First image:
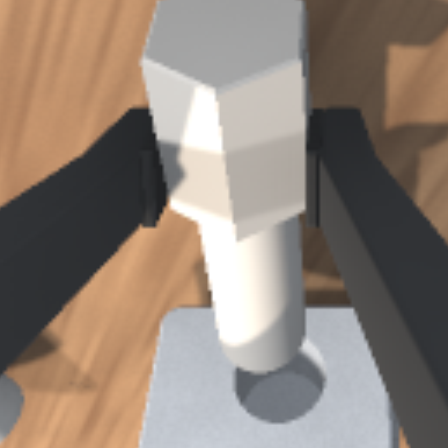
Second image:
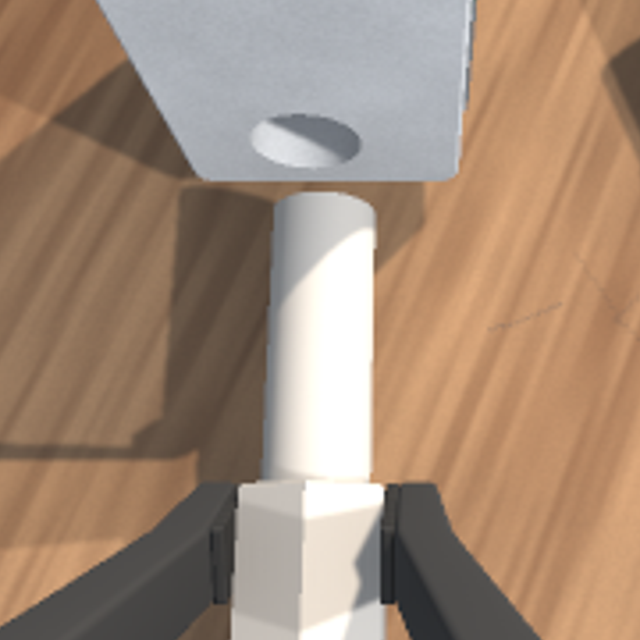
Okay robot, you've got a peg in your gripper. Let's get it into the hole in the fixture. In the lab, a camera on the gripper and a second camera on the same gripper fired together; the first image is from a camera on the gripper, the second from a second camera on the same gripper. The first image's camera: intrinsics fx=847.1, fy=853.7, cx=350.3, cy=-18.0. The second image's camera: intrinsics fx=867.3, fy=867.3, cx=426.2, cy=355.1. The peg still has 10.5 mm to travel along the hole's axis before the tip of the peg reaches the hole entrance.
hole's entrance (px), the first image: (280, 375)
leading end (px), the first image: (262, 329)
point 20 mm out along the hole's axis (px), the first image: (274, 318)
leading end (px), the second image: (324, 213)
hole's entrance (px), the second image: (306, 142)
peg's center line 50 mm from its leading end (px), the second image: (314, 535)
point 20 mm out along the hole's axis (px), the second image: (301, 262)
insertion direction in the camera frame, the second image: [0.00, -0.97, 0.25]
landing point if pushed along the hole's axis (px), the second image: (326, 152)
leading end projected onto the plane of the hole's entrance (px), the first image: (266, 359)
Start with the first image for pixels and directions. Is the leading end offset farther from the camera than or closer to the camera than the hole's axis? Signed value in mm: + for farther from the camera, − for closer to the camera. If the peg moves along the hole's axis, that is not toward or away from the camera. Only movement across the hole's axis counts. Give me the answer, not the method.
+4
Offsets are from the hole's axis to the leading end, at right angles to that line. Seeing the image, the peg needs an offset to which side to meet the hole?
The right
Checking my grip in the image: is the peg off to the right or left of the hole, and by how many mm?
Left, 2 mm
